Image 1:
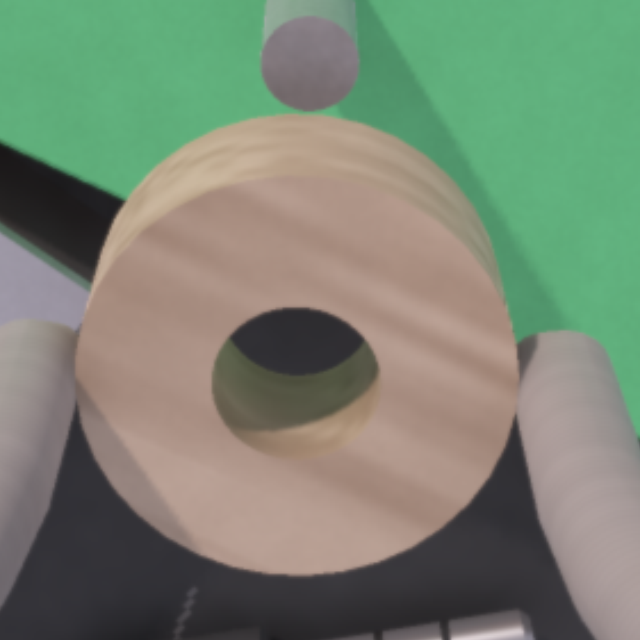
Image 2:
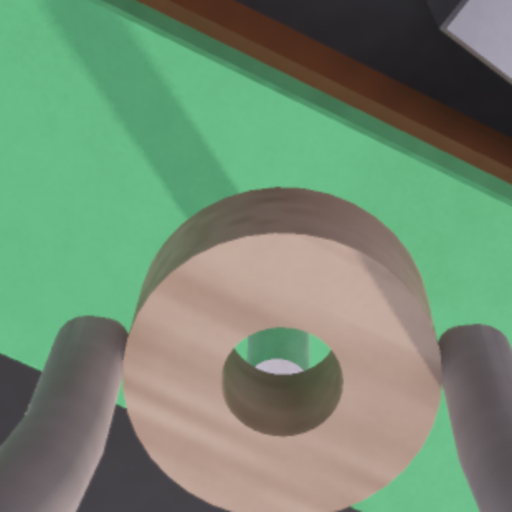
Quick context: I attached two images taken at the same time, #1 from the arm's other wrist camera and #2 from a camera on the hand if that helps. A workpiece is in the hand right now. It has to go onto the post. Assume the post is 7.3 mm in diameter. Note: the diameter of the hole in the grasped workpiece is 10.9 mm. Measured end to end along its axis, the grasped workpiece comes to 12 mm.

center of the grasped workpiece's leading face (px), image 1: [297, 305]
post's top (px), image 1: [309, 64]
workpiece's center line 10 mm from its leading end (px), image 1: [296, 367]
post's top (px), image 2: [277, 388]
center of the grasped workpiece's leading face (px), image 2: [283, 324]
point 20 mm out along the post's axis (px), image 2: [274, 484]
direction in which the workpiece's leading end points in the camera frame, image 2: [0.02, -0.39, 0.92]
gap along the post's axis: 0.0130 m
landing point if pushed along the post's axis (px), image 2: [284, 273]
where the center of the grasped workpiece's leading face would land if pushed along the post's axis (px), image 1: [299, 237]

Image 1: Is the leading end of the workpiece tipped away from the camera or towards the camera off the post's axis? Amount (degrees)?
0 degrees

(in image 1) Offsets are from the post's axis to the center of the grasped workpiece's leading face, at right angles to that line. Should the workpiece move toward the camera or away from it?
toward

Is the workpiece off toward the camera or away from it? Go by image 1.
away

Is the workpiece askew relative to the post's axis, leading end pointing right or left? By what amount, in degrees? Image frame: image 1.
0 degrees

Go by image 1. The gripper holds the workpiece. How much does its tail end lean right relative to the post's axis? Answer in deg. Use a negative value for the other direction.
0
